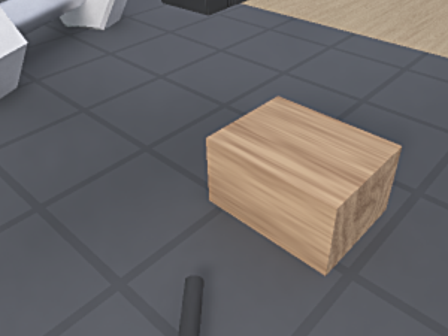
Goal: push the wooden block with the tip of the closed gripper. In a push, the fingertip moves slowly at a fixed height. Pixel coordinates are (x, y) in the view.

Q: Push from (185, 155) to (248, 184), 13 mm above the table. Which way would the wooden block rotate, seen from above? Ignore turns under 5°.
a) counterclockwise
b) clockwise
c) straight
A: a
